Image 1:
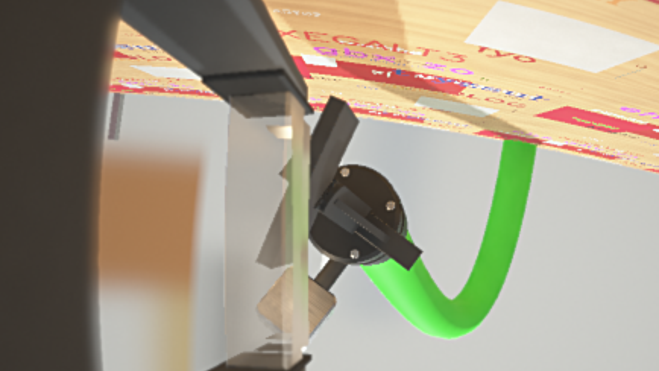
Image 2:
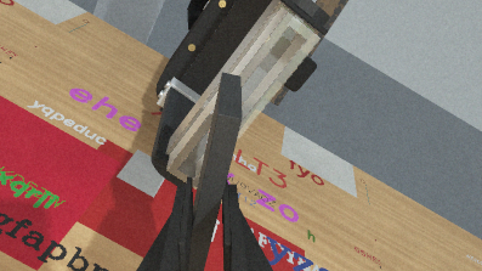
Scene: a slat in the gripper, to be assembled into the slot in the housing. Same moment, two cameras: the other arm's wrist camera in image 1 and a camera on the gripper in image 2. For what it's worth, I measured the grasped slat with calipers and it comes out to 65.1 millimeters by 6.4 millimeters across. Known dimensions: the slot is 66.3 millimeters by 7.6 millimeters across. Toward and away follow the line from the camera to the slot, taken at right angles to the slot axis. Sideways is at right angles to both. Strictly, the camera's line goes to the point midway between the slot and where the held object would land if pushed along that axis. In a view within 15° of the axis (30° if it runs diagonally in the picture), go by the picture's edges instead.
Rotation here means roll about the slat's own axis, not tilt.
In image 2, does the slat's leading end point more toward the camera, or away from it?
Away

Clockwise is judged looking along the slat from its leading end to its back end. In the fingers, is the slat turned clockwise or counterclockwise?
Counterclockwise

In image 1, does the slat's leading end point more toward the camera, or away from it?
Toward
